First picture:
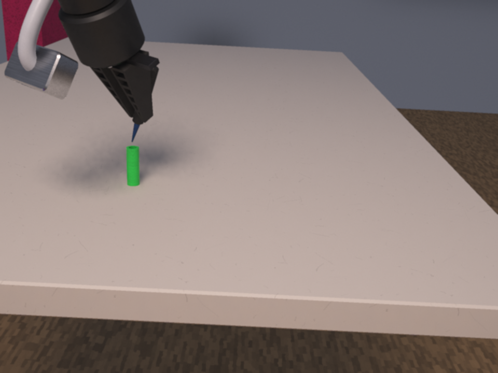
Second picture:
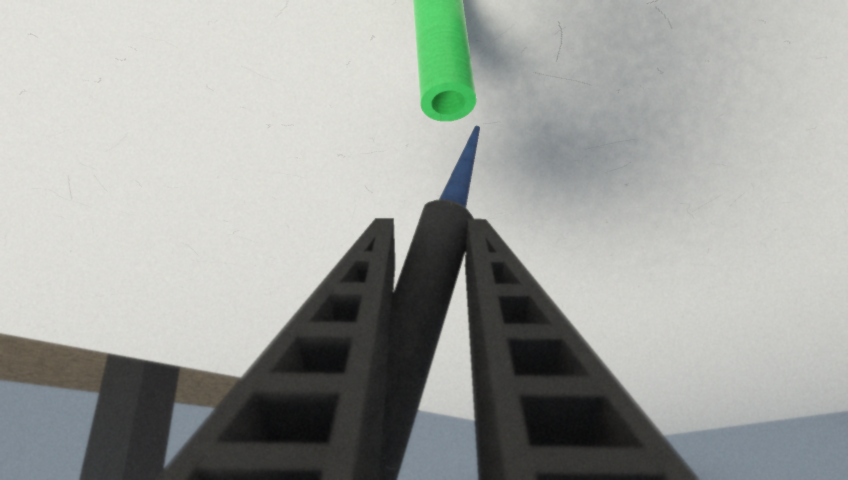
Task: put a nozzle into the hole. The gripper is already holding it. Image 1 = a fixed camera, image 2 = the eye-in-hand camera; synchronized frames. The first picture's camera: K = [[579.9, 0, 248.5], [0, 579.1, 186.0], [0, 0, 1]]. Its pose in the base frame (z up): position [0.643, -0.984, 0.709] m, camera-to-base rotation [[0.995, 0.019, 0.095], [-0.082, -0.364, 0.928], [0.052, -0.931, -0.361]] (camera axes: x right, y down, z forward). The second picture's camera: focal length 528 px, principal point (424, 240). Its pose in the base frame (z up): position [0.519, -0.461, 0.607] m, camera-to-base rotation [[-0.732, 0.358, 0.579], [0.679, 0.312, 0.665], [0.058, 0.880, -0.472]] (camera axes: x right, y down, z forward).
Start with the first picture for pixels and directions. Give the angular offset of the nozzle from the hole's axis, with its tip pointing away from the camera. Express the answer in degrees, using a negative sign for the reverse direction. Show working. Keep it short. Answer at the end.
If it were straight, the nozzle would be seen about 73° from end-on
It's seen about 59° from end-on
Its tail end leans 73 - 59 = 14° nearer to the camera, so its tip points further from the camera
Answer: 14
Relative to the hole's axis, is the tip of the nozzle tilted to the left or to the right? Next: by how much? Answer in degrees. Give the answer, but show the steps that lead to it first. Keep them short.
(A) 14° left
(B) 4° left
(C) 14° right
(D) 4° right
Tip at (132, 141)
50 mm back along its center line: (143, 102)
If it were straight, that would be at (131, 96)
The difference has a component of 12.1 px to the right
At about 0.97 px/mm, that's 12.1 / 0.97 = 12.5 mm
Its tail end leans asin(12.5 / 50) = 14° that way, so its tip points to the left
Answer: A
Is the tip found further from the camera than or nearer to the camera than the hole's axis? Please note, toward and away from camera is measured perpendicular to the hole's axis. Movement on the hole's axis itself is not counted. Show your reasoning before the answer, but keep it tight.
The first picture: tip at (132, 141), hole at (132, 147)
The second picture: tip at (477, 127), hole at (448, 102)
Let g be the gap along the axis, d the offset away from the first picture's camera, and s the offset to the right in the first picture
s ≈ -0.5 mm
In the first picture it looks 6.0 mm out along the axis: 0.95 g + 0.3 d = 6.0
In the second picture it looks 6.5 mm across the axis (right is positive): 0.68 d - 0.74 s = 6.5
Solving: g = 3.5 mm, d = 9.0 mm
Answer: Further
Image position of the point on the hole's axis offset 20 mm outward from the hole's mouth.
(132, 129)
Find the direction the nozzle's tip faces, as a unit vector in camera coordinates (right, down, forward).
[-0.34, 0.79, 0.51]
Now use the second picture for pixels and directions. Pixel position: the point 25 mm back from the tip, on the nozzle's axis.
(450, 210)
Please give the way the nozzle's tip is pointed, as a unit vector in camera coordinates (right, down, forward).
[0.29, -0.86, 0.43]
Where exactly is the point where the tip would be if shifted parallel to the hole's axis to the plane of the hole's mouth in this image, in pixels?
(475, 116)
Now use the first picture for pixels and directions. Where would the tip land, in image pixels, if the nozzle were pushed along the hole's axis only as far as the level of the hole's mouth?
(132, 144)
